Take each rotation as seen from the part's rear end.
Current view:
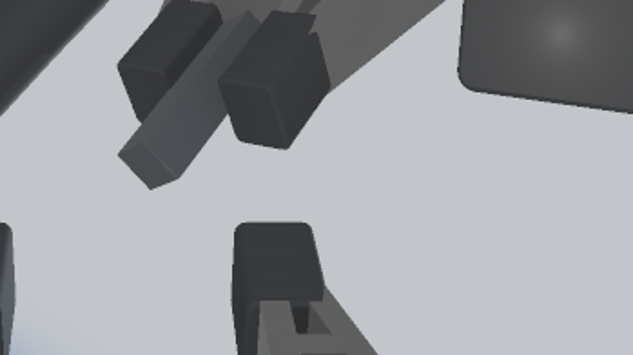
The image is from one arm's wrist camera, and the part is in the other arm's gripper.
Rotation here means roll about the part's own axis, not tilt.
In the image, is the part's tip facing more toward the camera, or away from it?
toward
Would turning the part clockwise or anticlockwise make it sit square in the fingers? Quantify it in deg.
anticlockwise, 31°
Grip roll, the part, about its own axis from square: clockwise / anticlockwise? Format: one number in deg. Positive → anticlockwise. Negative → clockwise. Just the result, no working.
-31
